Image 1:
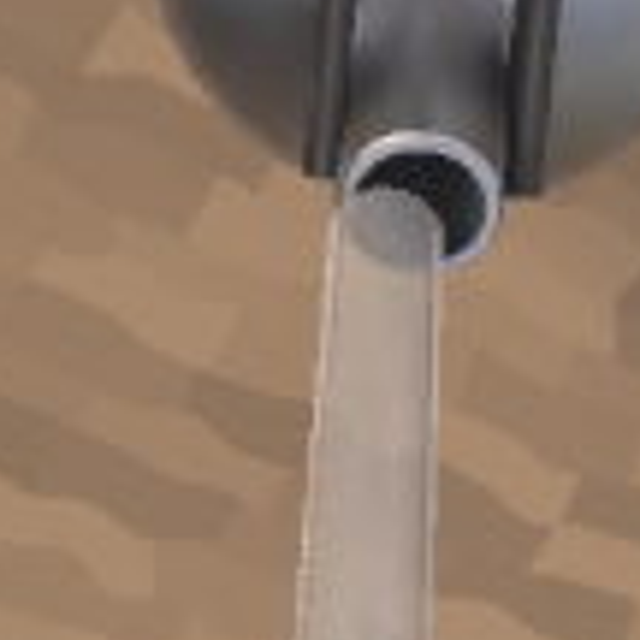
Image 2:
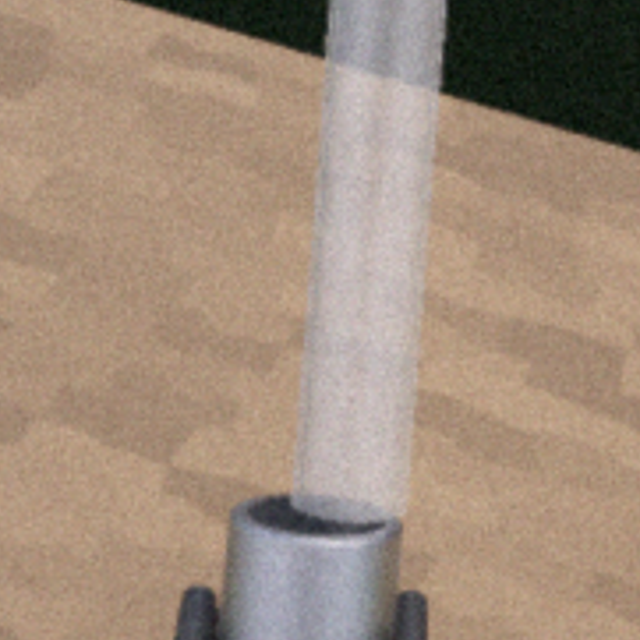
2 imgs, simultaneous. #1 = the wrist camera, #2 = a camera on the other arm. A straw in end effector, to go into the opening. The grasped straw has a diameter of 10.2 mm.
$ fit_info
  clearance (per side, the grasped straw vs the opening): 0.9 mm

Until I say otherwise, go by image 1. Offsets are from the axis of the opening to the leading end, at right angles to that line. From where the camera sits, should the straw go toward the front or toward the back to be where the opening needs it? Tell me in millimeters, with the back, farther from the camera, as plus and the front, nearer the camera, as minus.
-3 mm

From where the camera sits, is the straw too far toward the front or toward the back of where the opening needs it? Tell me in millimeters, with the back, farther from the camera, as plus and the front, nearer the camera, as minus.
+3 mm

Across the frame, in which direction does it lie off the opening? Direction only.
left

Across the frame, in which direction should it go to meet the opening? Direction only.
right
